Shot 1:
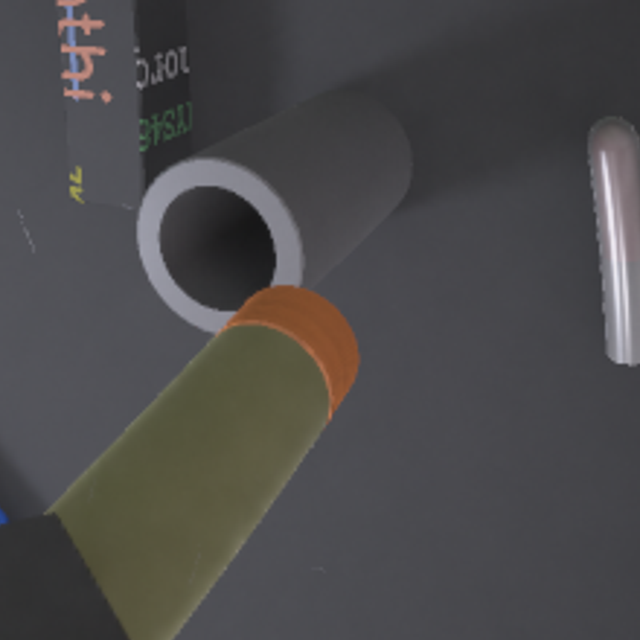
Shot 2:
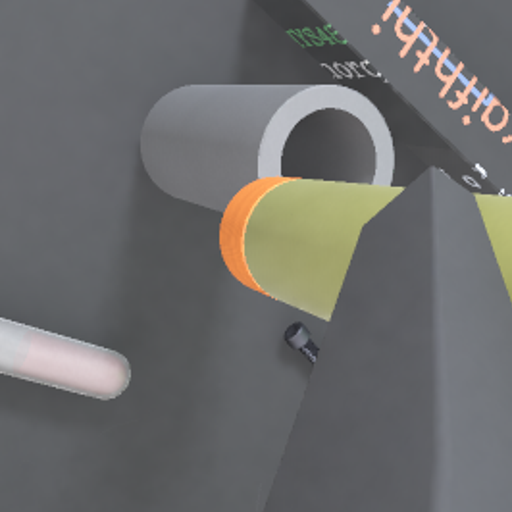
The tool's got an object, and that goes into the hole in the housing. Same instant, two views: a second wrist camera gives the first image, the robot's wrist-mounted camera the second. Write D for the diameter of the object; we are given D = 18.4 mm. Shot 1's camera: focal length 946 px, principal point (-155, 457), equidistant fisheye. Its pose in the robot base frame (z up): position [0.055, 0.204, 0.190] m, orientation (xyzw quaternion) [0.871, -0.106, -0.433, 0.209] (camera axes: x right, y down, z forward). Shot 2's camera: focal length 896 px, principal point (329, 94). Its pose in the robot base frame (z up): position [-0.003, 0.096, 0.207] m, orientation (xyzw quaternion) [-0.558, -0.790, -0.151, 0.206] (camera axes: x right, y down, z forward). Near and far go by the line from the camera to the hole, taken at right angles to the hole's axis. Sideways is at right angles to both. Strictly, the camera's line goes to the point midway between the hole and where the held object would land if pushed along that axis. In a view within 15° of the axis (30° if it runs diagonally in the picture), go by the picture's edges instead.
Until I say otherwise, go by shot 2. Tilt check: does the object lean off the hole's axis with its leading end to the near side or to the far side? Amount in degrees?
far side, 6°
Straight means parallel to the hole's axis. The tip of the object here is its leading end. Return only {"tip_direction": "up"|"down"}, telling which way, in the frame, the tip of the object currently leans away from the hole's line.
{"tip_direction": "down"}
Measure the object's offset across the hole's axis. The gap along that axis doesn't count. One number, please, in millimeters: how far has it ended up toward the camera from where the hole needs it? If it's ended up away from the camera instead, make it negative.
+13.5 mm
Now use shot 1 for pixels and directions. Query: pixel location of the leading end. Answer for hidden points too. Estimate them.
(299, 343)
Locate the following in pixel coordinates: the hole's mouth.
(216, 249)
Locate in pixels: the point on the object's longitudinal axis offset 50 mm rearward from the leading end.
(112, 571)
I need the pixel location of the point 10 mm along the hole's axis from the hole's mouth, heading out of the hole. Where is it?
(186, 270)
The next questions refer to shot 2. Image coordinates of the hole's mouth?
(330, 163)
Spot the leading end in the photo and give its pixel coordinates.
(272, 233)
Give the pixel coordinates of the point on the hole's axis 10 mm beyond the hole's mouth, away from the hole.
(358, 167)
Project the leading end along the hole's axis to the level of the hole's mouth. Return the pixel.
(245, 224)
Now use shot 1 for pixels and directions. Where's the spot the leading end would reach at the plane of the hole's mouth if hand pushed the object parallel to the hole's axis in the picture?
(324, 317)
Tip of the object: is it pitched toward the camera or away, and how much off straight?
Toward, 4°
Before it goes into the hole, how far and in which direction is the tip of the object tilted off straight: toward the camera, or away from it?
4° toward the camera
